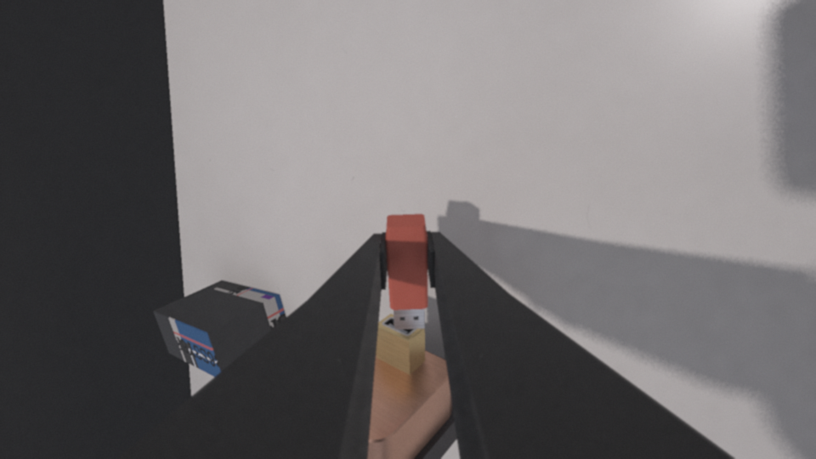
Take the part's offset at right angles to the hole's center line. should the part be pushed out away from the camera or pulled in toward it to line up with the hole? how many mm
pushed out away from the camera, 4 mm
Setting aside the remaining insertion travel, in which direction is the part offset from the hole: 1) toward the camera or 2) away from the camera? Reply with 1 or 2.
1
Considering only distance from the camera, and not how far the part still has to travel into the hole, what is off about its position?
It is too close to the camera
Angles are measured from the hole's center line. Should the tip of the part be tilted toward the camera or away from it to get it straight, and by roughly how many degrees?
Toward the camera, 7°
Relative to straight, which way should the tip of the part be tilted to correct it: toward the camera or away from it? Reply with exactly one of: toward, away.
toward
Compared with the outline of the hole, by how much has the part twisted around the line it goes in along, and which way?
Anticlockwise, 39°.
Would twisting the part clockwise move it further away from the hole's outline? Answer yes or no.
No
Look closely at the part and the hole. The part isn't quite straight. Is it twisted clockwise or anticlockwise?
anticlockwise
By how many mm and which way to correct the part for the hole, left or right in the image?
4 mm left
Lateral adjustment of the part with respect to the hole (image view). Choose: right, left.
Left
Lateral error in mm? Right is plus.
4 mm
